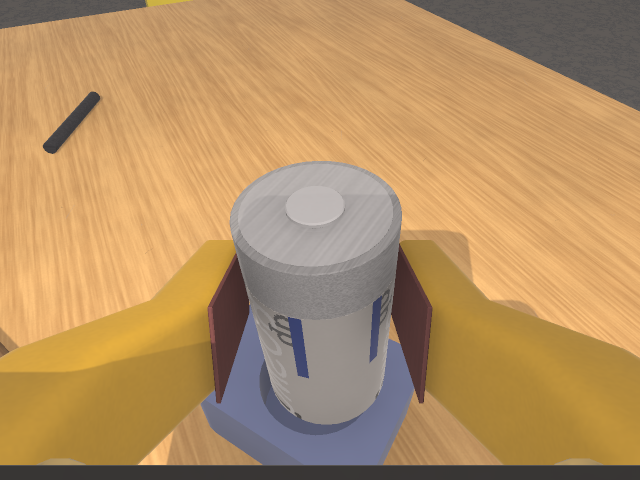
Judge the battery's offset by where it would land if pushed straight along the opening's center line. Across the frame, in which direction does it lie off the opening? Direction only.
right
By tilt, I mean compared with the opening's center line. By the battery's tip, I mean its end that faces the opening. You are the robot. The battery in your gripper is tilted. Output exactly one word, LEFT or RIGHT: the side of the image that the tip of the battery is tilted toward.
RIGHT
